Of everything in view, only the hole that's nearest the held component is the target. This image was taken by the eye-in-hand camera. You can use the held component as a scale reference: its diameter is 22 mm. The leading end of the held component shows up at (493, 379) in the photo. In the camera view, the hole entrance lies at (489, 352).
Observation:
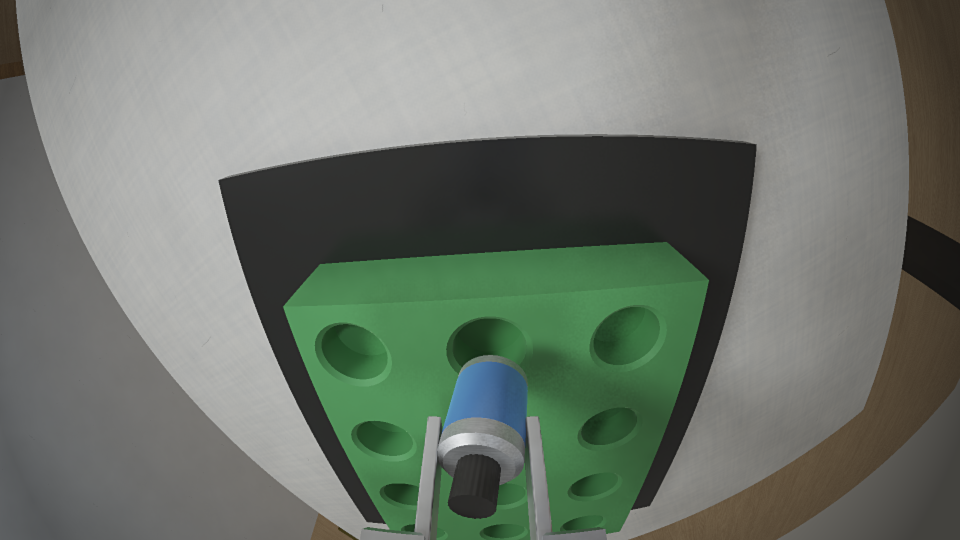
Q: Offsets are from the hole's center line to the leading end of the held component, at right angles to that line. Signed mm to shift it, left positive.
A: 1.0 mm

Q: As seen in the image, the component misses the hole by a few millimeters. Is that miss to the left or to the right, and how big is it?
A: To the right, 1.0 mm

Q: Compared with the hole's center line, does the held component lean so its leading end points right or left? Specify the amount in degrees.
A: Right, 7°

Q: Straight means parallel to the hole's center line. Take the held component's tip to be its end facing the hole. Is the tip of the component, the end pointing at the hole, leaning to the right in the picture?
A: Yes

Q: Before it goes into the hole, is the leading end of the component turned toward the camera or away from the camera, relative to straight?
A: away

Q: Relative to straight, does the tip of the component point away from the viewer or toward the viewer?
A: away
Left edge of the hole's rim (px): (452, 353)
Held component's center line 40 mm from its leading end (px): (476, 481)
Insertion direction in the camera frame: [0.00, -0.42, 0.91]
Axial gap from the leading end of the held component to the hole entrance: 13.7 mm
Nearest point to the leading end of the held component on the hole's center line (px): (490, 379)
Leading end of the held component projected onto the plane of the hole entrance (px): (492, 352)
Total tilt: 8°
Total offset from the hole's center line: 1.0 mm
